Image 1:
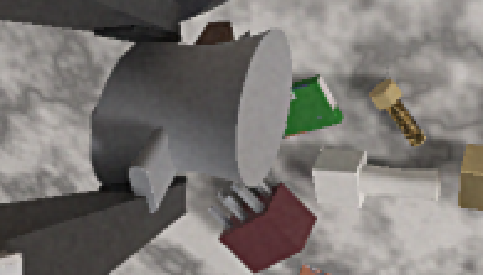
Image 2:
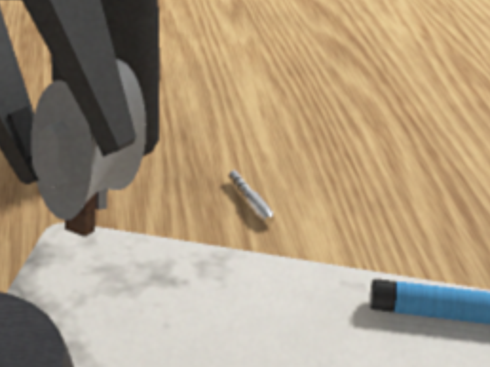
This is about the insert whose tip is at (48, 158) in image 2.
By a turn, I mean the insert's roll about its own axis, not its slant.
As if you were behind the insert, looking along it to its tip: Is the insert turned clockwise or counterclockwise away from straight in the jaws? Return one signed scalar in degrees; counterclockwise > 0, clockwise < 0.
31
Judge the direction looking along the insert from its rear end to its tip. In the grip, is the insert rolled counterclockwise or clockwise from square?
Counterclockwise
